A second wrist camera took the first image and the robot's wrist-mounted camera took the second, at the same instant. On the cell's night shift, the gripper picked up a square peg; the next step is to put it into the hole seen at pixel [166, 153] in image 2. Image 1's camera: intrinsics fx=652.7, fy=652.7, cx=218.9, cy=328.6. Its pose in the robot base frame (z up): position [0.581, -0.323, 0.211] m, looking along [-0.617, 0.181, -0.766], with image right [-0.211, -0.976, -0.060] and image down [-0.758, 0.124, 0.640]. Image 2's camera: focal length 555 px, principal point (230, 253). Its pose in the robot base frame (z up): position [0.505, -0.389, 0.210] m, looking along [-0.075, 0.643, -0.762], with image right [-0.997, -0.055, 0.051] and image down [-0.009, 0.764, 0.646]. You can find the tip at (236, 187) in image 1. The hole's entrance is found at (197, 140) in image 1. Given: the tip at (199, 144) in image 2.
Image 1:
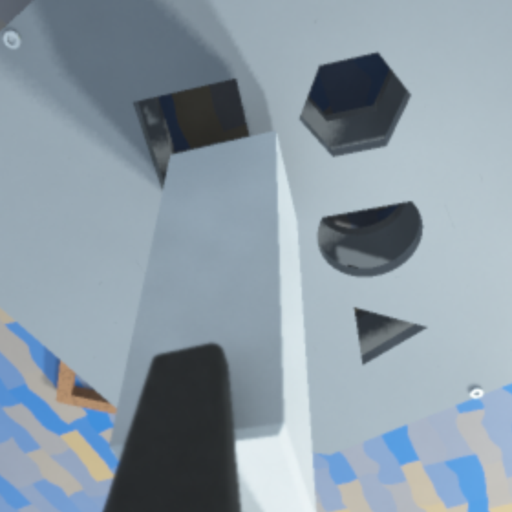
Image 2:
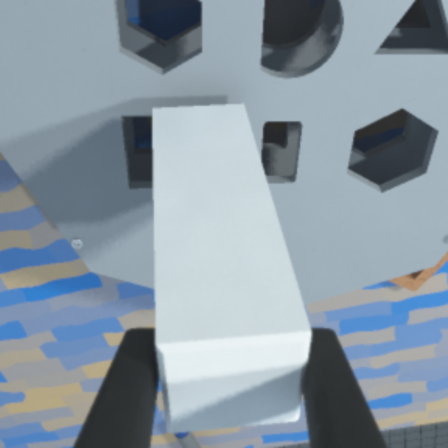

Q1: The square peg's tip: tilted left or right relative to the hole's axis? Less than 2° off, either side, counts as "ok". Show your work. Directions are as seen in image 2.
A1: Tip at (199, 144)
50 mm back along its center line: (213, 244)
If it were straight, that would be at (201, 244)
The difference has a component of 12.5 px right
At about 4.01 px/mm, that's 12.5 / 4.01 = 3.1 mm
Its back end leans asin(3.1 / 50) = 4° that way, so its tip points left
Final answer: left

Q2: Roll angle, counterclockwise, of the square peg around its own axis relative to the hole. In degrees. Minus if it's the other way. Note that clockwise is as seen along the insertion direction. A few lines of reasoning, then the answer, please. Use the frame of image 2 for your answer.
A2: Across its tip, its midline runs from (159, 146) to (238, 142)
Matched to the hole, that would run from (159, 146) to (238, 143)
So it's rolled about 1° counterclockwise
Final answer: 1

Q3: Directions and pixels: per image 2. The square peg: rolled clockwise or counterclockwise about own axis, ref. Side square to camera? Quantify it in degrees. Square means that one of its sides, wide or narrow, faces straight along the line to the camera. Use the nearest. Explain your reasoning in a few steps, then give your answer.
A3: Across its tip, its midline runs from (159, 146) to (238, 142)
Square to the camera, that would run from (160, 150) to (238, 139)
So it's rolled about 5° clockwise
Final answer: 5° clockwise

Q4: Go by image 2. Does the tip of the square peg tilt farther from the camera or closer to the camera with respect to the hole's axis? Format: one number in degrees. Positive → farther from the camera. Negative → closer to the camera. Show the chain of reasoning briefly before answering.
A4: If it were straight, the square peg would be seen about 29° from end-on
It's seen about 30° from end-on
Its back end leans 30 - 29 = 1° farther from the camera, so its tip points closer to the camera
Final answer: -1

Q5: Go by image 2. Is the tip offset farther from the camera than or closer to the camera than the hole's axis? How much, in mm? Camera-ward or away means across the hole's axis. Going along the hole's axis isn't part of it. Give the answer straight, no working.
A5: 9.0 mm closer
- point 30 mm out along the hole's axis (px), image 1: (186, 194)
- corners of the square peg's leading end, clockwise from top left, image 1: (176, 155), (272, 133), (291, 216), (204, 234)
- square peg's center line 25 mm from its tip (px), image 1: (232, 242)
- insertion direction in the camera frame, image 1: [0.06, -0.64, 0.77]
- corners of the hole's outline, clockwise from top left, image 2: (120, 116), (207, 116), (207, 188), (129, 188)
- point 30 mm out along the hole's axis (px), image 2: (162, 205)
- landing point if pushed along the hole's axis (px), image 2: (199, 131)
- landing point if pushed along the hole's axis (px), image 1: (237, 172)

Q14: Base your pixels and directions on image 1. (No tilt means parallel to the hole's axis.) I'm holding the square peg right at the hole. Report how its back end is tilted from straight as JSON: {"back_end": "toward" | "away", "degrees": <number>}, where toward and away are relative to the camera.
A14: {"back_end": "away", "degrees": 3}

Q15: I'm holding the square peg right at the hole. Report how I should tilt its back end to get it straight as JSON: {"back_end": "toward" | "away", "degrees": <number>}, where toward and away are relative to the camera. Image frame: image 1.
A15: {"back_end": "toward", "degrees": 3}

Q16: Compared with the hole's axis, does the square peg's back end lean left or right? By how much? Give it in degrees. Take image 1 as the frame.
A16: 1° right
